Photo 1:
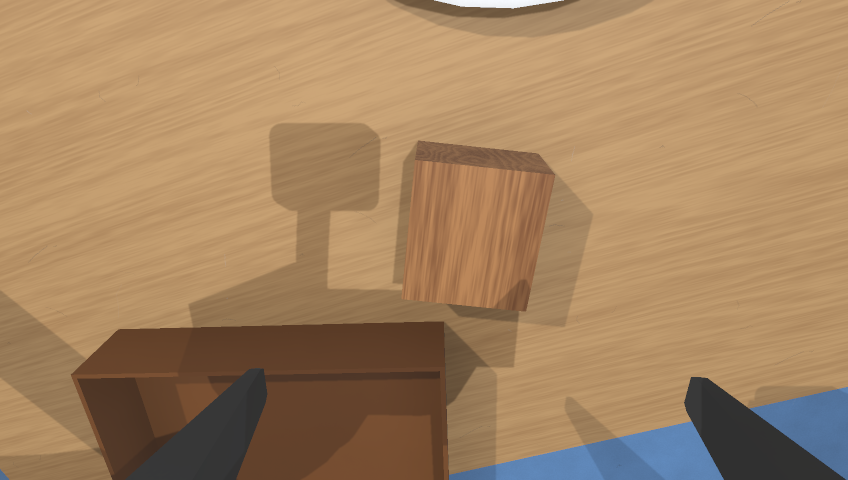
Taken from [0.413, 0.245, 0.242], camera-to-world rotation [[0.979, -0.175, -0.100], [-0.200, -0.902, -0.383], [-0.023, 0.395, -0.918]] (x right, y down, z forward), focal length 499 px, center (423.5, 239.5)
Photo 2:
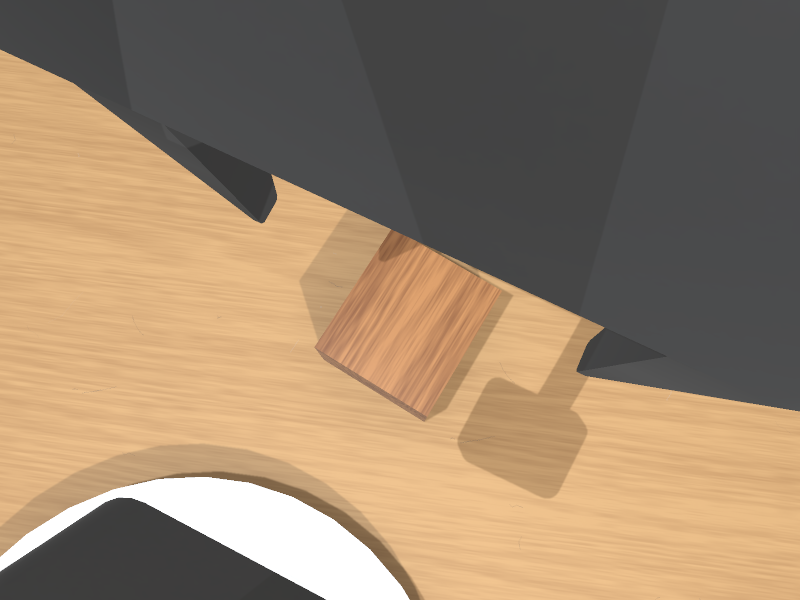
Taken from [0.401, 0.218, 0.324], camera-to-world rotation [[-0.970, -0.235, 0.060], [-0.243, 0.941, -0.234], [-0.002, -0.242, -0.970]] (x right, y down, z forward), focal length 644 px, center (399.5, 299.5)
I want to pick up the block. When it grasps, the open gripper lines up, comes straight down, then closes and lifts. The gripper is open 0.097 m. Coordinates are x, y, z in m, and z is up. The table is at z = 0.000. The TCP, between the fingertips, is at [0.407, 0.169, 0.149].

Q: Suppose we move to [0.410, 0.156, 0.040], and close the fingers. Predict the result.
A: The fingers miss it, and close on air.
